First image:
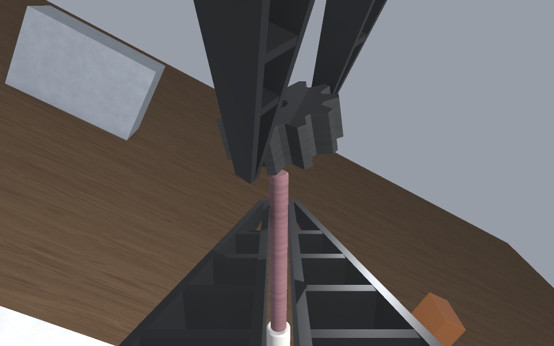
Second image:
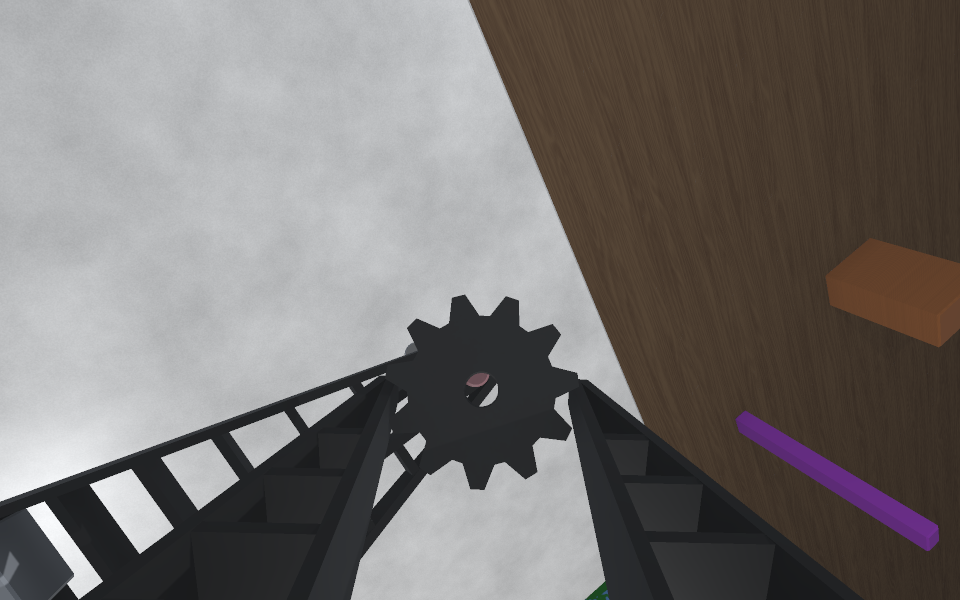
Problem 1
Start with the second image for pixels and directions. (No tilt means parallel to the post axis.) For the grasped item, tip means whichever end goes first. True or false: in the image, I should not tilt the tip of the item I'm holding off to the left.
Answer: False
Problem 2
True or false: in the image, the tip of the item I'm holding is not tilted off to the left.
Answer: True
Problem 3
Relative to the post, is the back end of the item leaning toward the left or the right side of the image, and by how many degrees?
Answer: Toward the left side, 12 degrees
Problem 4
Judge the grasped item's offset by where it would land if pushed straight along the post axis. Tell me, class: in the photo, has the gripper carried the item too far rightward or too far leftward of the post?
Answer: It has carried it too far leftward.
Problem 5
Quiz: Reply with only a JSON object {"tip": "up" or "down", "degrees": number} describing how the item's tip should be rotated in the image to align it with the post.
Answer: {"tip": "up", "degrees": 5}
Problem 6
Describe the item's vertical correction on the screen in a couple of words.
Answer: Move it up
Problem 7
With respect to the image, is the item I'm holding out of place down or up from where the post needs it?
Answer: down
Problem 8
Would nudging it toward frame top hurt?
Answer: No
